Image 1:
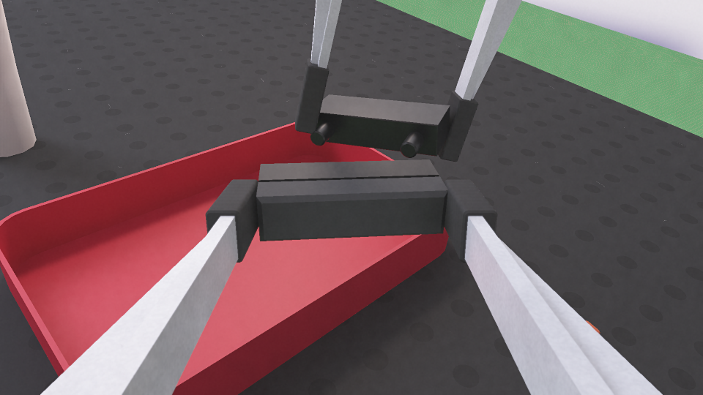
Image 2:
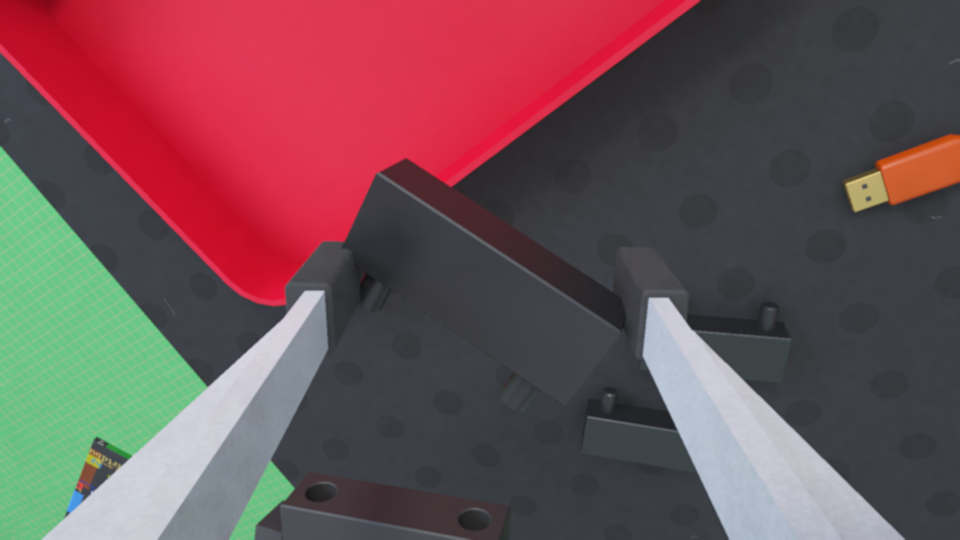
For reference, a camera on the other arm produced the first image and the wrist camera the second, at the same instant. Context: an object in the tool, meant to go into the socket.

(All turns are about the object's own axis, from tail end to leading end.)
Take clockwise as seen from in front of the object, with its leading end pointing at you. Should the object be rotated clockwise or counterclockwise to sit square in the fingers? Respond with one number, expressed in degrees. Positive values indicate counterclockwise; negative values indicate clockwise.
-20
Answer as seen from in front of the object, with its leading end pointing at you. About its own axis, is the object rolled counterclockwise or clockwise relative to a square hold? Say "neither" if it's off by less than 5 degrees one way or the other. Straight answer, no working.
counterclockwise
